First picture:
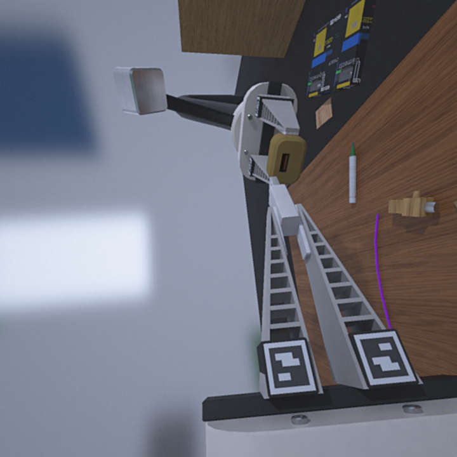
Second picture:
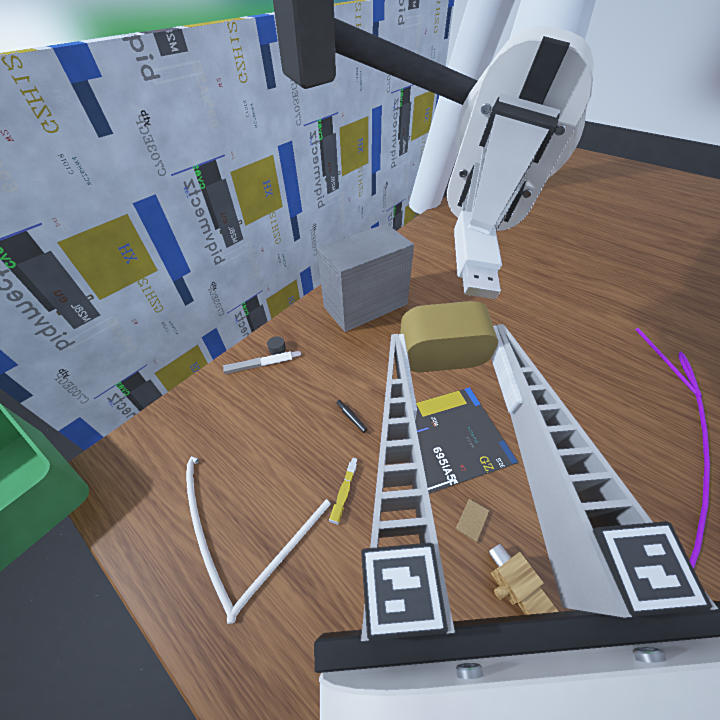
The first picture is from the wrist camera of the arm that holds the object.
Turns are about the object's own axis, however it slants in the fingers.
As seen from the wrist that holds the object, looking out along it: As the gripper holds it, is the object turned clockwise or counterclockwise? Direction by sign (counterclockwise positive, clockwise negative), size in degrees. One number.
0
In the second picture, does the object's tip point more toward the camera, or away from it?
toward
